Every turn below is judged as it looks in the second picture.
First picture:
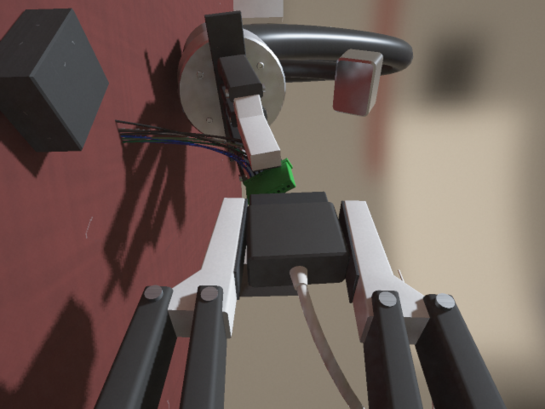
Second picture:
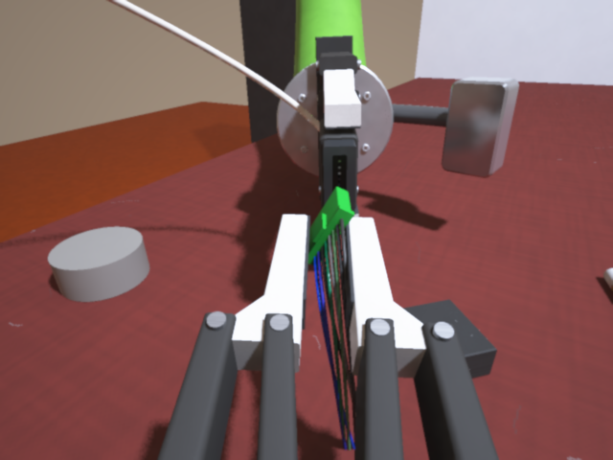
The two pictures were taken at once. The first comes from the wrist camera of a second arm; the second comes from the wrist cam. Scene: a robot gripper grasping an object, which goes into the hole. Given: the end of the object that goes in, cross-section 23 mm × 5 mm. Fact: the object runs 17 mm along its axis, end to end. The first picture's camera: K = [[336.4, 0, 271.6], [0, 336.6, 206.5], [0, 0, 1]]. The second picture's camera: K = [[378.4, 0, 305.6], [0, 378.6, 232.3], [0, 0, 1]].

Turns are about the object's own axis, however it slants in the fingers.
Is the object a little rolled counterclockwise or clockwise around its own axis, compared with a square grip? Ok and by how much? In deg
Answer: clockwise, 26°
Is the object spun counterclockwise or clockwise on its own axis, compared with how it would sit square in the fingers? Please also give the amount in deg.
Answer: clockwise, 26°
